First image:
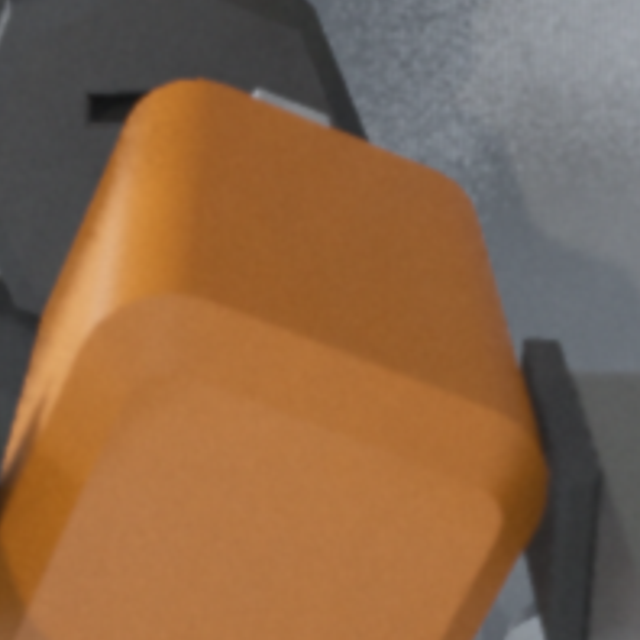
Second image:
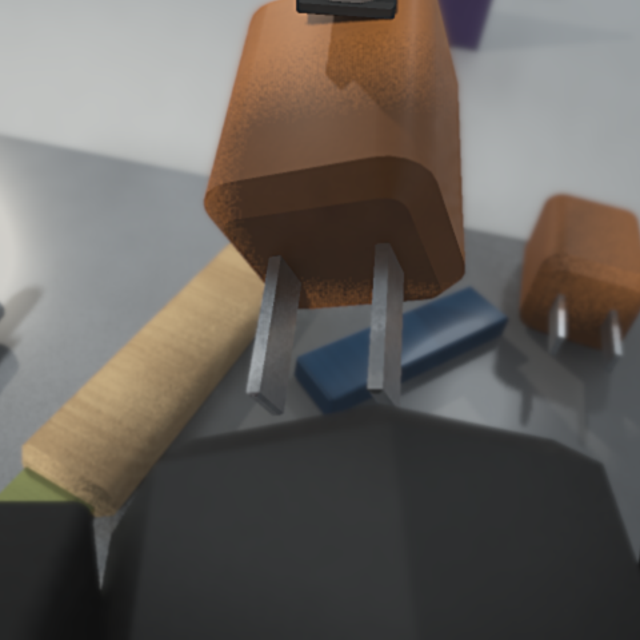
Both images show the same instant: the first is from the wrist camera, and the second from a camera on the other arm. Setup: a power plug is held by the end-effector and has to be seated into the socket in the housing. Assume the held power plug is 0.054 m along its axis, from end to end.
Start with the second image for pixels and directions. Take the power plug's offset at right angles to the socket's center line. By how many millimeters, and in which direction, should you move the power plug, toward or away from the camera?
9 mm toward the camera
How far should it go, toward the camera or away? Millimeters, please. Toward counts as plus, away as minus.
+9 mm
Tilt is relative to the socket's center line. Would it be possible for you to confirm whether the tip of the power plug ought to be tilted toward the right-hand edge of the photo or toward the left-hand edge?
It ought to be tilted toward the right-hand edge.
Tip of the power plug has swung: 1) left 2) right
1
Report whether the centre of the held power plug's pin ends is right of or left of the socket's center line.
Left
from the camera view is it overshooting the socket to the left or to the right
to the left
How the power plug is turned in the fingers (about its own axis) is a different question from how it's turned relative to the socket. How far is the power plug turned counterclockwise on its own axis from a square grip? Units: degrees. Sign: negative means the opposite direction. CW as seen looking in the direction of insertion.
-22
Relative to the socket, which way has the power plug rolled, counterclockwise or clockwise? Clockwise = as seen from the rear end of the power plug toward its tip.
Clockwise
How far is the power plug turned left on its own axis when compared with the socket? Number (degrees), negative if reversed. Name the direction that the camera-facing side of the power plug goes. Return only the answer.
22
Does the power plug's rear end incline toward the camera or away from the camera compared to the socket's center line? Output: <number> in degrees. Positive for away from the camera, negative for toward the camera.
-8
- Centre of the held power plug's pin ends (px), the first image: (258, 174)
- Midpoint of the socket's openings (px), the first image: (131, 178)
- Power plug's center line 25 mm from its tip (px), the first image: (256, 321)
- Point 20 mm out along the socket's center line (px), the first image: (150, 250)
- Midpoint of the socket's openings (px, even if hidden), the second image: (376, 489)
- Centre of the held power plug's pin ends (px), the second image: (322, 405)
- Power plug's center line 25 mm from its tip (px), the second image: (342, 206)
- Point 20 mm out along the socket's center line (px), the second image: (356, 280)
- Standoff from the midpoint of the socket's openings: 0.012 m
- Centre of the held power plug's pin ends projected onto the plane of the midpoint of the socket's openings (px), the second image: (327, 530)
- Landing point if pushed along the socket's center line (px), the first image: (239, 138)
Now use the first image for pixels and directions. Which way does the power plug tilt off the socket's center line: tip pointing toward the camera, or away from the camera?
Toward
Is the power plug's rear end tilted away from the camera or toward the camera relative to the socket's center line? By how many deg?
Away, 4°
